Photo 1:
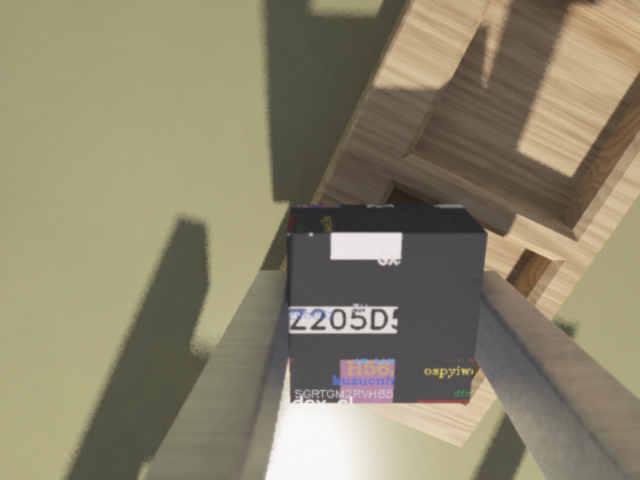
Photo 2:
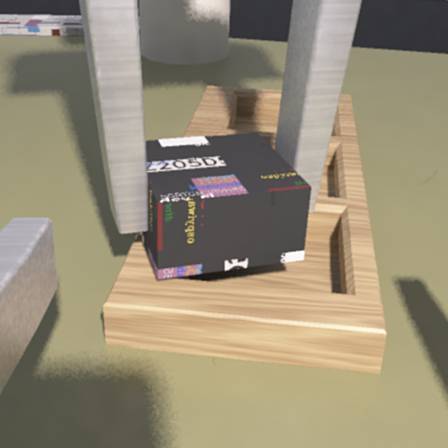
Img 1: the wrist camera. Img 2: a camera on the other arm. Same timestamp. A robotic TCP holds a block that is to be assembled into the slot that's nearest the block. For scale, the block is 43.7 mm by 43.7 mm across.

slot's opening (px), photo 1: (431,301)
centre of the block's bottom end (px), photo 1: (373,282)
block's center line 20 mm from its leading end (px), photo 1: (381,316)
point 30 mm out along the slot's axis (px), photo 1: (454,361)
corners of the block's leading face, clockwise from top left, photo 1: (291,204), (461,204), (447,352), (294,352)
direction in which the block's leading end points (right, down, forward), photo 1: [0.00, -0.34, 0.94]
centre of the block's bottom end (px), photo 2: (211,232)
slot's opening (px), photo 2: (266,238)
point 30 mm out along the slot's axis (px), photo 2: (272,150)
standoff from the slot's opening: 1 mm
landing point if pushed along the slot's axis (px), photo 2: (211,235)
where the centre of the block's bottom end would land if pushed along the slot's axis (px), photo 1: (373,280)
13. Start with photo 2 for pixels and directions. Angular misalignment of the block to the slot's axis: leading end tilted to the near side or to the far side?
near side
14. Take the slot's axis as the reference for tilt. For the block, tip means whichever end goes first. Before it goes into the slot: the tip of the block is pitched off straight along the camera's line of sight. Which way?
Toward the lens
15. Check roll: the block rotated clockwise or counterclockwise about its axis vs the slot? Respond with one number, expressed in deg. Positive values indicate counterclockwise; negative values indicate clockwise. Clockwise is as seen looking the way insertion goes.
25
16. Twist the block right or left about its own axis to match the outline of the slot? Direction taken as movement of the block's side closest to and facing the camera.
left
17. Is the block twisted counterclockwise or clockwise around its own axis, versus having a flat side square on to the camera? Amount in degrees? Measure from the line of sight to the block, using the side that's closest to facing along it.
counterclockwise, 18°
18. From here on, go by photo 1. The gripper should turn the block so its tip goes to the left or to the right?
So the tip goes to the right.
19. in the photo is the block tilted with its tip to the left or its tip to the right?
left
